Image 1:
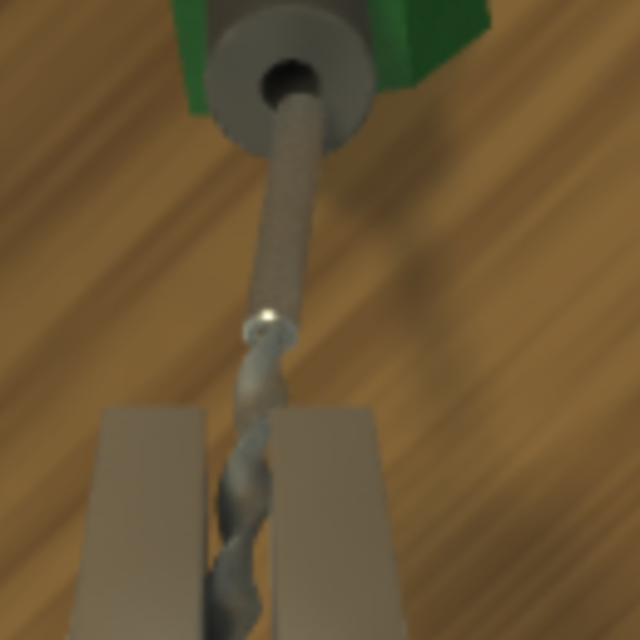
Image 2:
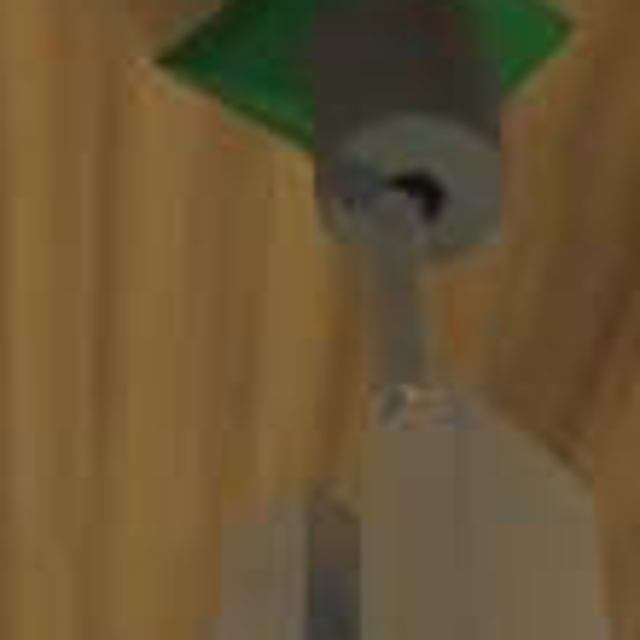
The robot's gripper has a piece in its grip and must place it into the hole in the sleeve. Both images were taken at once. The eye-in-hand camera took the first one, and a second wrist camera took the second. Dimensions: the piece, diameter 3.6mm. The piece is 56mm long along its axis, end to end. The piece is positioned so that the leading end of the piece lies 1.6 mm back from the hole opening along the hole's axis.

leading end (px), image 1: [302, 110]
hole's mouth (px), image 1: [290, 87]
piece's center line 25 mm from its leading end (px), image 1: [269, 336]
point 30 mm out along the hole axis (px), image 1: [299, 291]
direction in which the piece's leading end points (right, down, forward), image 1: [0.10, -0.70, 0.71]
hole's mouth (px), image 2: [413, 198]
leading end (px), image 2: [394, 212]
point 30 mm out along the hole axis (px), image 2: [452, 528]
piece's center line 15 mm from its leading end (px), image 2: [399, 327]
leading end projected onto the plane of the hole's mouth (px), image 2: [392, 197]
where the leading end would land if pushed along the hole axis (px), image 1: [301, 101]
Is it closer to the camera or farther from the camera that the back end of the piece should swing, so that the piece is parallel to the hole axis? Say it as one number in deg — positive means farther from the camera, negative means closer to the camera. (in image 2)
11.7
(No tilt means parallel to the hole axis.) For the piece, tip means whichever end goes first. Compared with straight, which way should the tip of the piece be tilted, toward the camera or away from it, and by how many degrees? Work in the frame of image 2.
Toward the camera, 11.7°
